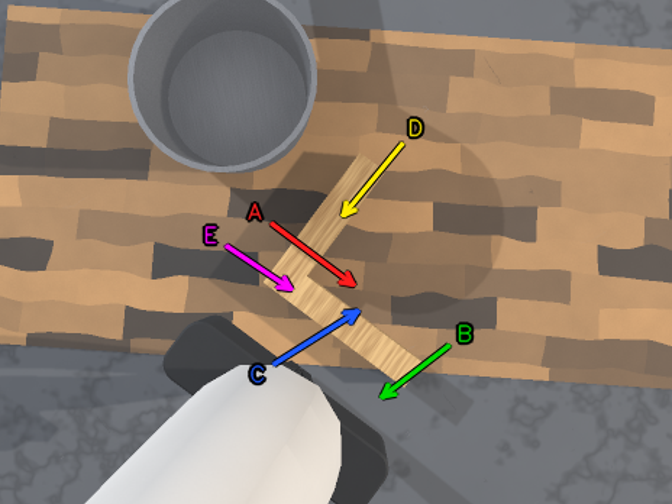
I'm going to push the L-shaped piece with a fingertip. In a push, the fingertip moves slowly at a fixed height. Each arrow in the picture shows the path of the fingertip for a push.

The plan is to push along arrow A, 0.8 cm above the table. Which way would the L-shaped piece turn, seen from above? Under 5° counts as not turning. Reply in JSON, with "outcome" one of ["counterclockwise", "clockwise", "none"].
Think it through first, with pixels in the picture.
The push goes from (272, 224) to (353, 284).
In the picture, it goes mostly right.
The center of mass is at (338, 275).
The push's line passes through the center of mass.
Pushing right, through the center of mass, slides it with almost no turn.
Answer: {"outcome": "none"}
